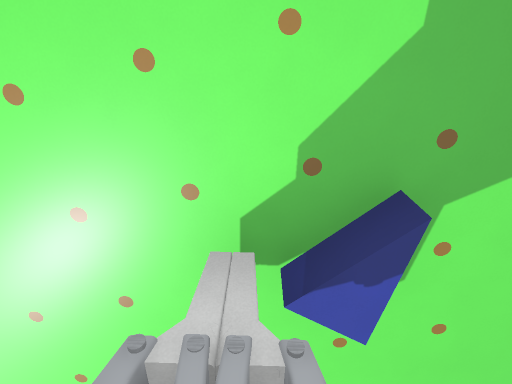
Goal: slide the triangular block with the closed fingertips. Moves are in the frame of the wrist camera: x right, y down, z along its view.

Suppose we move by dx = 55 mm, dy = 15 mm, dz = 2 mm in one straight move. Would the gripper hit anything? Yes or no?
Yes
